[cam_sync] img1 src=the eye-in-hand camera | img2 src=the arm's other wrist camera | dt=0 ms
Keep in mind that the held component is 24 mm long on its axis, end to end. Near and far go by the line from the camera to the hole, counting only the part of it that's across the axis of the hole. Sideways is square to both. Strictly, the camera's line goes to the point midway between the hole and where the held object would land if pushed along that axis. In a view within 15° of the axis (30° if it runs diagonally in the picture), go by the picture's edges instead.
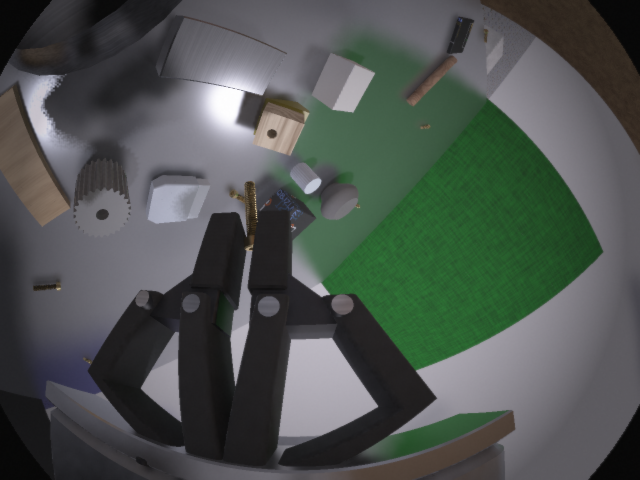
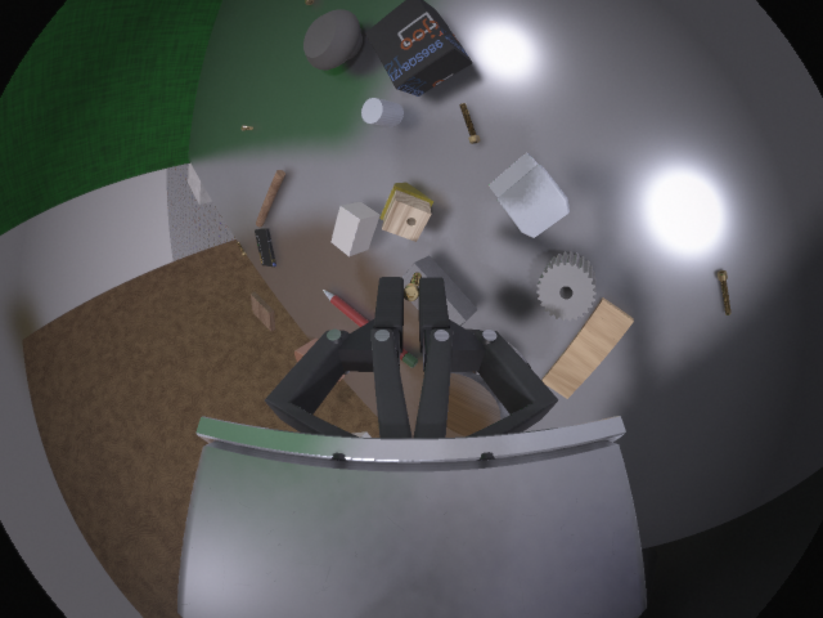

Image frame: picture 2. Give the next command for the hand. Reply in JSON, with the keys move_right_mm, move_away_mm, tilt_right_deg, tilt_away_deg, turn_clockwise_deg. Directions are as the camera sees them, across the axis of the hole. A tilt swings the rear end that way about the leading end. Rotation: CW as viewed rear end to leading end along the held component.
{"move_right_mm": -2.4, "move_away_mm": -2.0, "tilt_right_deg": 7, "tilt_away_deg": 23, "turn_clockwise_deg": 0}
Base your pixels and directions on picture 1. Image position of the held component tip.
[249, 183]
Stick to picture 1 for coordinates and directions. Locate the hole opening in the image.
[271, 133]
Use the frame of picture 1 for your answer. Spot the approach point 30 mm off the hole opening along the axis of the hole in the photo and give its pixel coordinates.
[263, 162]
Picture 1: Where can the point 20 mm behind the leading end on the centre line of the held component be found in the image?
[252, 236]
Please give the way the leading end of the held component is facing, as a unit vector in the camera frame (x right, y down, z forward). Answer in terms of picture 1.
[-0.17, -0.94, 0.28]
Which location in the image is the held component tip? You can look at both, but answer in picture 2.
[417, 275]
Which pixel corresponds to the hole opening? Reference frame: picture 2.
[411, 222]
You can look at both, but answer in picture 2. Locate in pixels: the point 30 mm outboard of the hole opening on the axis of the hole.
[411, 250]
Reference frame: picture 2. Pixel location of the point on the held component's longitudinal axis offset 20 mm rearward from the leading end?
[411, 290]
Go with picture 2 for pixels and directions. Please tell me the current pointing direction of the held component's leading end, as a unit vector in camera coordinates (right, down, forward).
[0.13, -0.39, 0.91]
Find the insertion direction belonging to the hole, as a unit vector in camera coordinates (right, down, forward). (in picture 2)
[-0.01, -0.71, 0.70]
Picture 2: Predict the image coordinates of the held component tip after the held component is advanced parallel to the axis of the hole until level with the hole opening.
[415, 225]
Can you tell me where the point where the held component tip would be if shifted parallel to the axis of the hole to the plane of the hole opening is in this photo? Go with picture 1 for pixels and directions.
[266, 131]
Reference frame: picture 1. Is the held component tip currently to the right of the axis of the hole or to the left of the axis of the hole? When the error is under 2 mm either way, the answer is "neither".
left
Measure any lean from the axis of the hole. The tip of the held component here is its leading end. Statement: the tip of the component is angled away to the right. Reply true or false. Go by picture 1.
false
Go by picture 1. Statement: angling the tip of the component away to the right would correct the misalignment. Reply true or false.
true
